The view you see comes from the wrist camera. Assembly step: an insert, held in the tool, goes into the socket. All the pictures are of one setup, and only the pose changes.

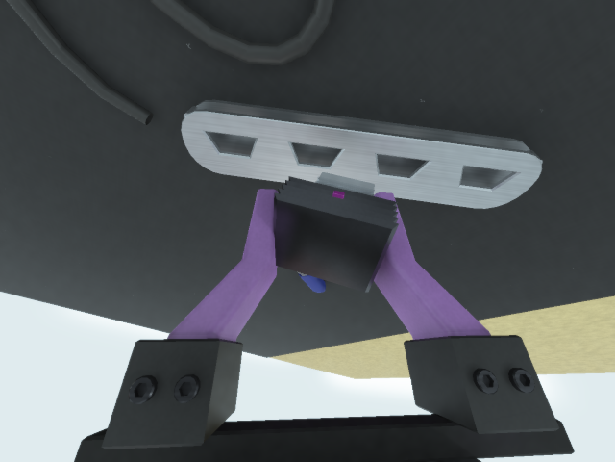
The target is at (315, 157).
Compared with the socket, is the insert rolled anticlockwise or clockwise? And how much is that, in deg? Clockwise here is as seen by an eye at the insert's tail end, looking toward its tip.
0°
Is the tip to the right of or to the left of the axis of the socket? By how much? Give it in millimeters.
right, 15.1 mm
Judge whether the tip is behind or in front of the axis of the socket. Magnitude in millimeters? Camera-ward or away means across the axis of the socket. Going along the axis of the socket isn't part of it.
behind, 0.6 mm
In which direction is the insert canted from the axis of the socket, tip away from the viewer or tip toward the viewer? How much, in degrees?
away, 14°

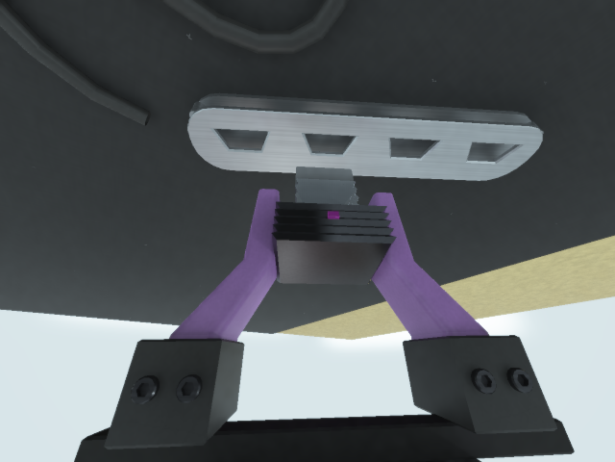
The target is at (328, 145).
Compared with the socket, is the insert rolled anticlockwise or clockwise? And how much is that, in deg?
0°
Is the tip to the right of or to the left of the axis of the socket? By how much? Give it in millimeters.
left, 3.7 mm
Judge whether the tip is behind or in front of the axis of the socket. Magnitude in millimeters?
in front, 3.2 mm
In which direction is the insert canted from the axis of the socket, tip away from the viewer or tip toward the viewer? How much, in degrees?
away, 6°

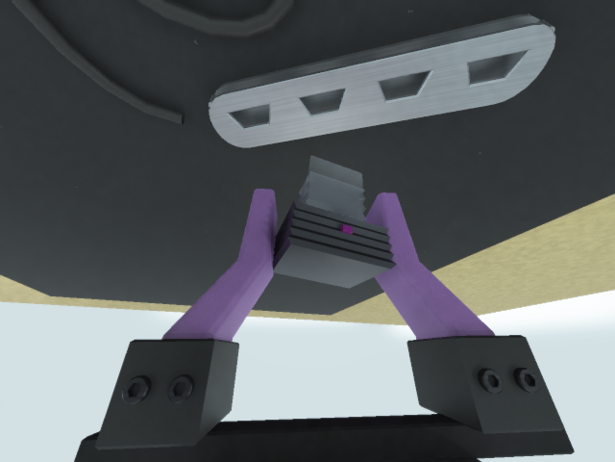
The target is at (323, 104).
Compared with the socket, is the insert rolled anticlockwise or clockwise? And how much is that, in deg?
clockwise, 31°
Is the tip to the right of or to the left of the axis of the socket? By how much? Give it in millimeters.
right, 2.0 mm
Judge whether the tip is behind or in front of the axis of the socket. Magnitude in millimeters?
in front, 2.3 mm
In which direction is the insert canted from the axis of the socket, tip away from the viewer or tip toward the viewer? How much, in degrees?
0°

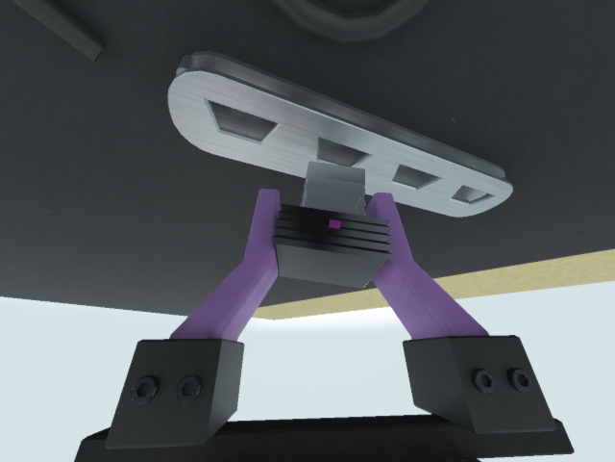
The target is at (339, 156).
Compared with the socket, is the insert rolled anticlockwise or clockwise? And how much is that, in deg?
anticlockwise, 18°
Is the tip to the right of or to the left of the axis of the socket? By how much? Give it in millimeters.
left, 2.4 mm
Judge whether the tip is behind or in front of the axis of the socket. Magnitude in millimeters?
in front, 1.4 mm
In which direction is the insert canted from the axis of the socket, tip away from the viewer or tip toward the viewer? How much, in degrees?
away, 5°

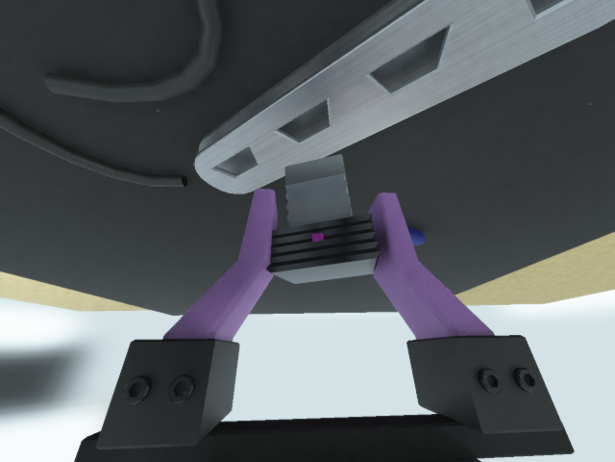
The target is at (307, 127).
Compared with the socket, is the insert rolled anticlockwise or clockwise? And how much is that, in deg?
clockwise, 19°
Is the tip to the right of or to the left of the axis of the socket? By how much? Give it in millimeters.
right, 2.8 mm
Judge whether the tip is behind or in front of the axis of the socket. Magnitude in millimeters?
behind, 4.5 mm
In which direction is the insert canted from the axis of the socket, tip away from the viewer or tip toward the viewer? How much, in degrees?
toward, 6°

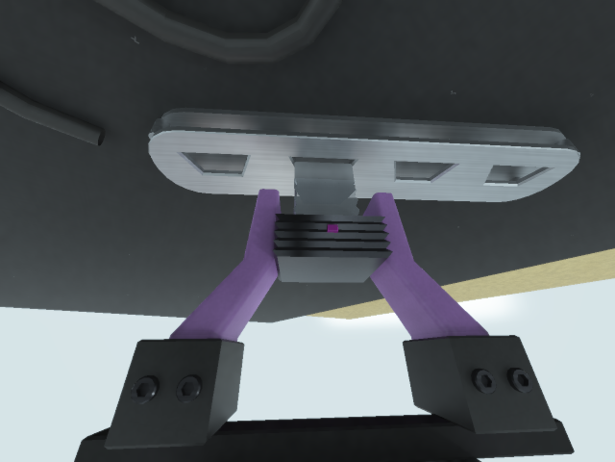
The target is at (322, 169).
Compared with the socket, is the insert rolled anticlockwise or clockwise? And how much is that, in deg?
0°
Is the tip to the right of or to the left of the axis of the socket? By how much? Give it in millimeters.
0.0 mm
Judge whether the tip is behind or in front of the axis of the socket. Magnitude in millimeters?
0.0 mm
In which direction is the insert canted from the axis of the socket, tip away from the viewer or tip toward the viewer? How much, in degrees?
0°

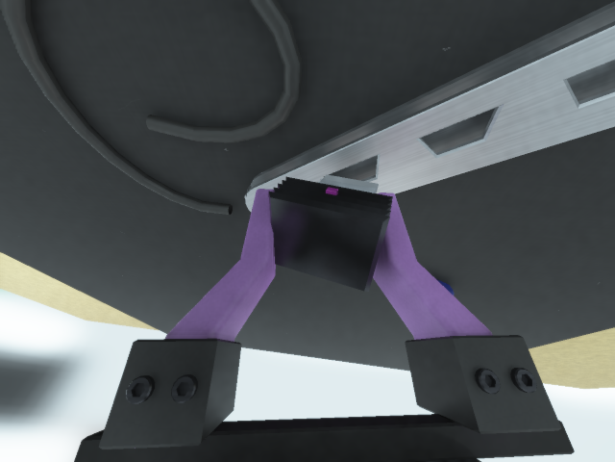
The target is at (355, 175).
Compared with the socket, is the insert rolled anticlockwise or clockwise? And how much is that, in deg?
clockwise, 30°
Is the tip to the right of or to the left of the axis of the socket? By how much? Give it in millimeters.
left, 2.0 mm
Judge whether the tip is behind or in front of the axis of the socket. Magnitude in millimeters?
in front, 1.4 mm
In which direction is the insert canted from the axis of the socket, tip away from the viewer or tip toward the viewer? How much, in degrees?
away, 19°

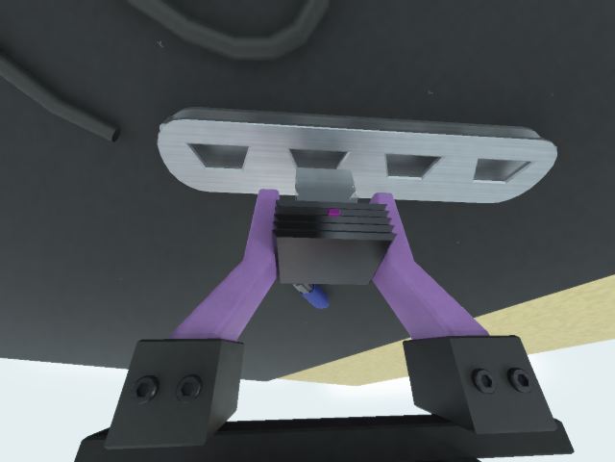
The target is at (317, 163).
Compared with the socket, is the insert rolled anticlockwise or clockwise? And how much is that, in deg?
0°
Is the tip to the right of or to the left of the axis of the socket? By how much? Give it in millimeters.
right, 1.7 mm
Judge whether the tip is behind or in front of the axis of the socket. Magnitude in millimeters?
behind, 2.5 mm
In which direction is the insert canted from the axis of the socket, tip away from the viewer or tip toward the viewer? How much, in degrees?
toward, 1°
